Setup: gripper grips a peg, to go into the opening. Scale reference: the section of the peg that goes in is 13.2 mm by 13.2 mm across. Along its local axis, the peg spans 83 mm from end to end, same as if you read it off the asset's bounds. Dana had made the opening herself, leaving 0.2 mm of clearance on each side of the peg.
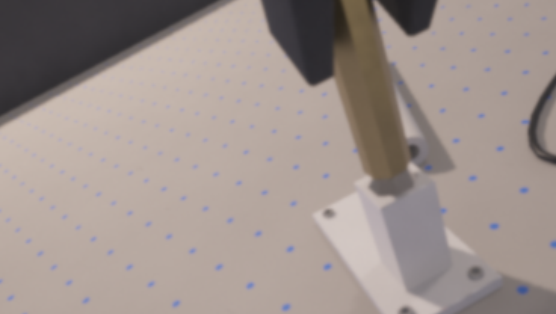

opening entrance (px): [392, 181]
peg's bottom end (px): [387, 166]
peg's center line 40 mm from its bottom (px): [349, 29]
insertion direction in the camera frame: [0.28, 0.74, 0.62]
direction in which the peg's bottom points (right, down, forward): [0.28, 0.74, 0.62]
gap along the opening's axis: 5 mm
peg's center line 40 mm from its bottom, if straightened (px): [349, 29]
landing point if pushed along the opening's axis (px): [391, 180]
